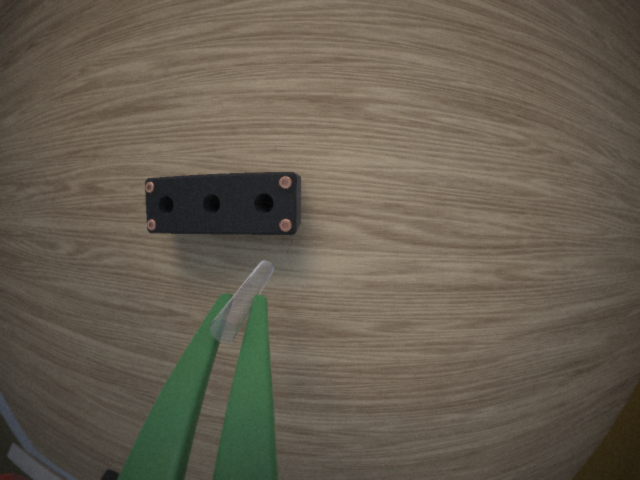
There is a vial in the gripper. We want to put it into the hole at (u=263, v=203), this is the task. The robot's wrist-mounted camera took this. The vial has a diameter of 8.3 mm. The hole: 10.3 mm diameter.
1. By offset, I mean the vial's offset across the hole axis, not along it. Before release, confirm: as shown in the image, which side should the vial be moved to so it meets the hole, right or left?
Left
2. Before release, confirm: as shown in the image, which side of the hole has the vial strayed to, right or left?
Right
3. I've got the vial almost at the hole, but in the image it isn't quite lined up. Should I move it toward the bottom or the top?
top
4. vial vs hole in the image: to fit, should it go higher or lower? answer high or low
high
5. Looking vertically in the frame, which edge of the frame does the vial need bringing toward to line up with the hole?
The top edge
